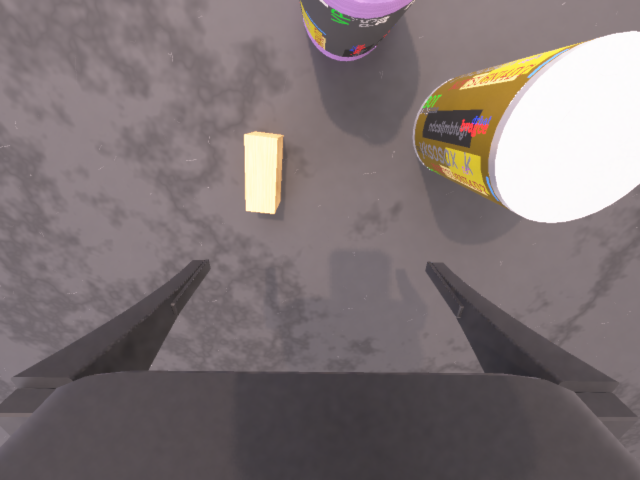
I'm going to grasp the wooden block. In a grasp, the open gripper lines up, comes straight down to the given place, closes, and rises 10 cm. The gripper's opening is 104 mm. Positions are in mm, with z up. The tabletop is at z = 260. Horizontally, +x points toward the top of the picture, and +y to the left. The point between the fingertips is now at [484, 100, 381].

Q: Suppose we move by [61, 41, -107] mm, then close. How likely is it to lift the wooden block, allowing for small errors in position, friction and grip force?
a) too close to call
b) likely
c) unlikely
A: c

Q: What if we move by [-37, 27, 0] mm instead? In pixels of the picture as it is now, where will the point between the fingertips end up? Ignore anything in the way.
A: [270, 322]

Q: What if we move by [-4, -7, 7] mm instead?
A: [333, 280]

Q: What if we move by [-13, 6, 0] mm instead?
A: [306, 287]

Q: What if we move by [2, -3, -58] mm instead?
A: [322, 216]
